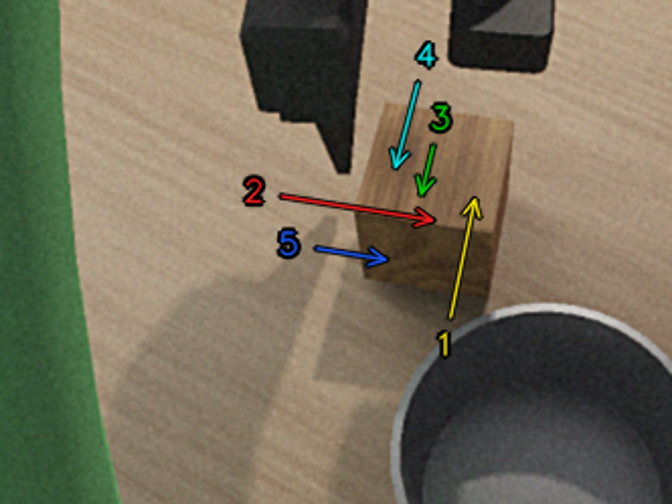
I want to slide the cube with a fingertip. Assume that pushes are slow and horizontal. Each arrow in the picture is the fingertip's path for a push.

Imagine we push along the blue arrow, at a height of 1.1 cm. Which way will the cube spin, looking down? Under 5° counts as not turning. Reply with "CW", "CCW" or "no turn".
CCW
